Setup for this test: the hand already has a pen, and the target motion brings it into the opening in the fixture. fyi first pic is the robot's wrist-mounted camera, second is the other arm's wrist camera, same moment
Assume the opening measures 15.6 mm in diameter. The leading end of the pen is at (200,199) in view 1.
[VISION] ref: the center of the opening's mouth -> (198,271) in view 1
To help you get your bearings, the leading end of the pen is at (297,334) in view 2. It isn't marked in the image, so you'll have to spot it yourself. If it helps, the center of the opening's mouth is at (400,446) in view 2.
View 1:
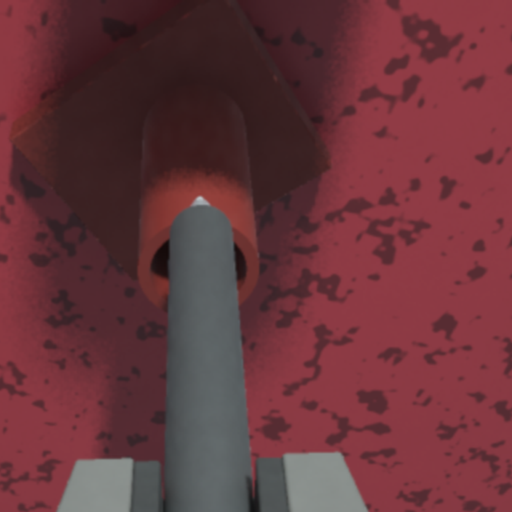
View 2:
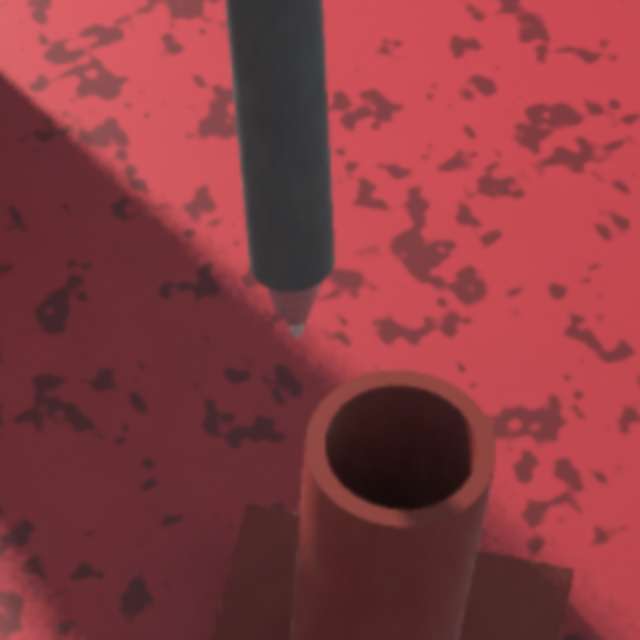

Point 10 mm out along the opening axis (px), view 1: (199,310)
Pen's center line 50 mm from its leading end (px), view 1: (206,407)
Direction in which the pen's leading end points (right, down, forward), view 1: [0.03, -0.66, 0.75]
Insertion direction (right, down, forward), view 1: [0.01, -0.75, 0.66]
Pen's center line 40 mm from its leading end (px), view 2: (275,26)
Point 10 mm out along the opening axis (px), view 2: (409,388)
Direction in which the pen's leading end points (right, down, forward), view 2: [0.09, 0.57, 0.82]
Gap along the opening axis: 4 mm
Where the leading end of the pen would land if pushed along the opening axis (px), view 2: (295,356)
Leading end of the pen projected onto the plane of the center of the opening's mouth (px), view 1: (199,185)
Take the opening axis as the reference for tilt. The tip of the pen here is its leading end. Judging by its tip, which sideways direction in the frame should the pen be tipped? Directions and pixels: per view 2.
Left
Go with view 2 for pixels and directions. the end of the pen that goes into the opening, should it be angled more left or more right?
left
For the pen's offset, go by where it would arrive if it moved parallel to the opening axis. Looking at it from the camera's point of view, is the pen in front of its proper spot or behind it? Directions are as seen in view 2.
behind
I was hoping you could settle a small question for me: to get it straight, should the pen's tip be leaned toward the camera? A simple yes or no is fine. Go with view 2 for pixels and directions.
No
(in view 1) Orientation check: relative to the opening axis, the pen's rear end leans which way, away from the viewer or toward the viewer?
Toward
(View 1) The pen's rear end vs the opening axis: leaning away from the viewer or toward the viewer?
Toward
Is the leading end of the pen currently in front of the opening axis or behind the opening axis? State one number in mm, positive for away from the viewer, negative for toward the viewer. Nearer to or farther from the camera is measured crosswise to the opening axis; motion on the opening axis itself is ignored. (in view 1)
-16
